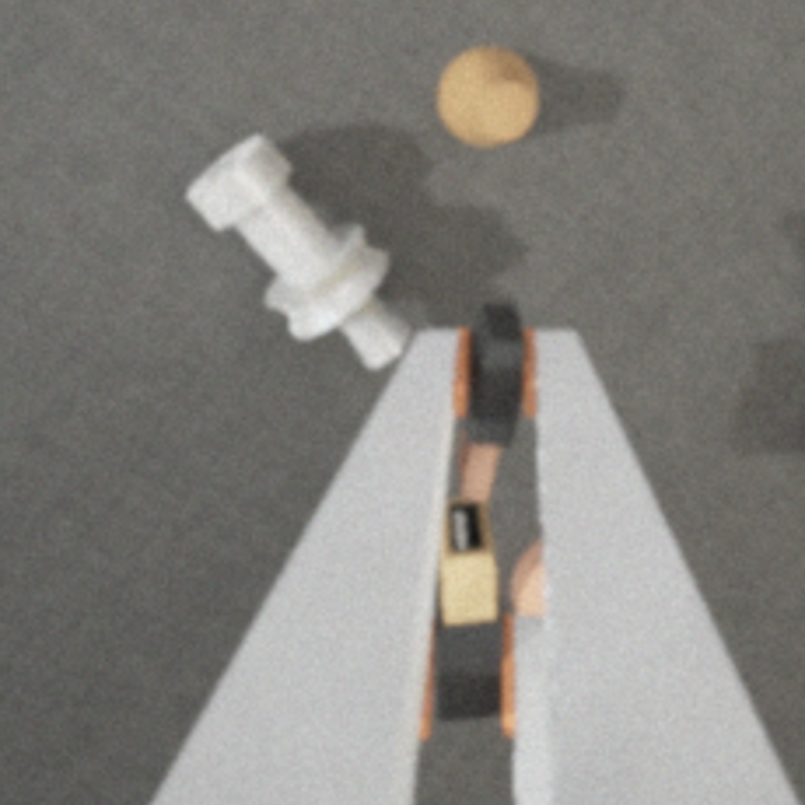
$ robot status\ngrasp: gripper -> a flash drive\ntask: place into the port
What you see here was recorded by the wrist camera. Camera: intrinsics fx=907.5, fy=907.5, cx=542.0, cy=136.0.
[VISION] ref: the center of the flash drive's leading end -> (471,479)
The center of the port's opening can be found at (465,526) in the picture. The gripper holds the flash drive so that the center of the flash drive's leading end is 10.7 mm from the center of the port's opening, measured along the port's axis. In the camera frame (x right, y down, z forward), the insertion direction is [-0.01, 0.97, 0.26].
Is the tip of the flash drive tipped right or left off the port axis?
Left
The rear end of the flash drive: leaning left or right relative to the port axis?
Right
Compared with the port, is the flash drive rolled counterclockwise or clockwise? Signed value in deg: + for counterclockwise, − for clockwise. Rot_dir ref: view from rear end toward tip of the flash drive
0
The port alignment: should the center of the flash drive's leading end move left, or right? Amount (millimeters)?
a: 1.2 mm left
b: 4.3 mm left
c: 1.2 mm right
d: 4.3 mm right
a
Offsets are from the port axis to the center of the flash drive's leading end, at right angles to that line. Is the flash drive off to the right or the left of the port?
It's off to the right.
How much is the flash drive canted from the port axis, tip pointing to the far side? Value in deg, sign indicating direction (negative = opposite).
-1
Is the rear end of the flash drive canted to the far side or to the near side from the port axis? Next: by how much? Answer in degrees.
Far side, 1 degree
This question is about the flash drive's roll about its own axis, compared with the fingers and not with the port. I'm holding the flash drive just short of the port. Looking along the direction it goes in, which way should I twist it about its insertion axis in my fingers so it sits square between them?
Clockwise
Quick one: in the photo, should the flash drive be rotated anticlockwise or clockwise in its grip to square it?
It should be rotated clockwise in its grip.
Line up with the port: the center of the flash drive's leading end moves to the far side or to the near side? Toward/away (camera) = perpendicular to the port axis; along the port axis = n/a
Far side
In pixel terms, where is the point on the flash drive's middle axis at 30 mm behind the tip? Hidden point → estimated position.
(504,322)
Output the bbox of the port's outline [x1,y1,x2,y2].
[450, 503, 481, 550]
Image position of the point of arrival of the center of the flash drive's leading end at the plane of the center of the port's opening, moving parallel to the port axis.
(472,531)
